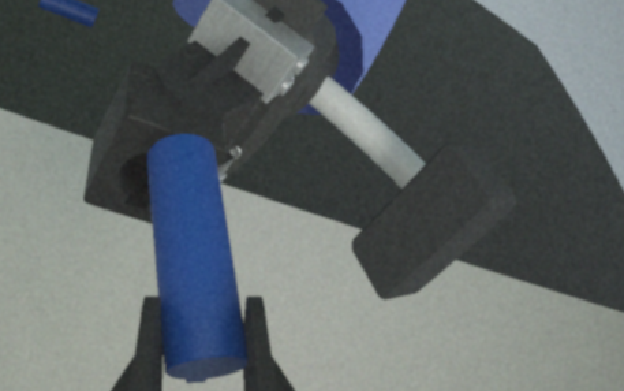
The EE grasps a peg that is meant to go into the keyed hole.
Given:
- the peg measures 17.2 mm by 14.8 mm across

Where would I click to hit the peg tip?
(181, 155)
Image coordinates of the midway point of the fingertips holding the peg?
(203, 312)
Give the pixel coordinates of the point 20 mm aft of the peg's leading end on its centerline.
(190, 234)
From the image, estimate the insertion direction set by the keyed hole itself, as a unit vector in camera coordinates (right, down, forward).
[-0.04, -0.66, 0.75]
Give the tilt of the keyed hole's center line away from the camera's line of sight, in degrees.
44
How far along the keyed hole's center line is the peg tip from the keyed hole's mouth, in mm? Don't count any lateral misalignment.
6.4 mm
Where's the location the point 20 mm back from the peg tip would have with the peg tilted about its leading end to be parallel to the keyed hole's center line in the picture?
(182, 224)
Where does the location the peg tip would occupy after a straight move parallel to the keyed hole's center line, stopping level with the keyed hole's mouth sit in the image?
(180, 136)
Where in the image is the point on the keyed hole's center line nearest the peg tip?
(151, 197)
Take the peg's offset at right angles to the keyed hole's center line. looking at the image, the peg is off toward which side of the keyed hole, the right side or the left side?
the right side
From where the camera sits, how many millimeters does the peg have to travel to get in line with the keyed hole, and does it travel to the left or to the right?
6.6 mm, to the left
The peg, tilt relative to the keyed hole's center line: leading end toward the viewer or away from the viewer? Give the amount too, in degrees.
11° toward
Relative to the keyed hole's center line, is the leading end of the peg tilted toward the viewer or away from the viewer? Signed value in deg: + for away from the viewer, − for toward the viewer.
-11
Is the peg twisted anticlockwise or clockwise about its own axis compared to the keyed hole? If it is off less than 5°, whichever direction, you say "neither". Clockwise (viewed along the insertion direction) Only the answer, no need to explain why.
anticlockwise
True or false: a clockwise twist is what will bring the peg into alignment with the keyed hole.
True
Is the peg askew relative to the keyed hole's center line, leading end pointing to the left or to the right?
left
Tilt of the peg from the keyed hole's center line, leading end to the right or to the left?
left
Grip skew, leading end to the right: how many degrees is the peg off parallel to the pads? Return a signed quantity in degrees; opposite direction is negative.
-7
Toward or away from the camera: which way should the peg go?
Away from the camera
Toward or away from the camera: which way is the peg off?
Toward the camera
